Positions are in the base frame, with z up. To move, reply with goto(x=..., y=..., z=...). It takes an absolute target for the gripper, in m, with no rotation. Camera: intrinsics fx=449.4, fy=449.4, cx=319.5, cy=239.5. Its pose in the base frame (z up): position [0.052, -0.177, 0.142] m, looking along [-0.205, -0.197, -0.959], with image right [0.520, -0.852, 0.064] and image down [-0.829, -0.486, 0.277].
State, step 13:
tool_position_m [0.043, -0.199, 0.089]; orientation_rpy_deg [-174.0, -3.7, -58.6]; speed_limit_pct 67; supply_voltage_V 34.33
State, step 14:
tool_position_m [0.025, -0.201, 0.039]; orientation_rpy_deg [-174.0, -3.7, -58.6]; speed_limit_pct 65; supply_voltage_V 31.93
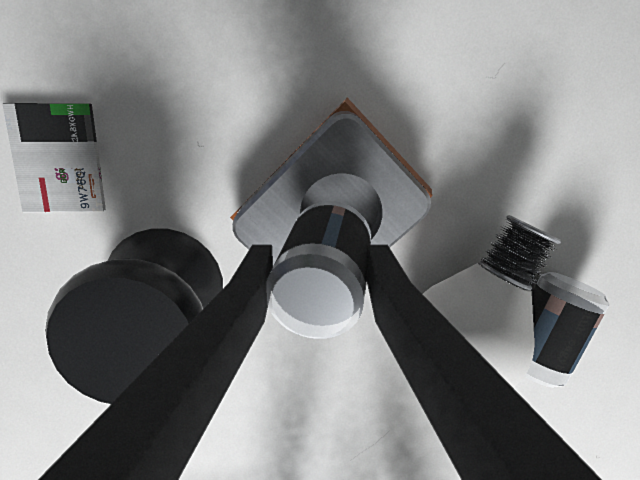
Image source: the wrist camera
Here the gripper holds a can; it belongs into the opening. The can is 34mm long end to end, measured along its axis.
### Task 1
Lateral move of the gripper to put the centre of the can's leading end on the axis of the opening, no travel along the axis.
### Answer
goto(x=0.029, y=-0.202, z=0.039)
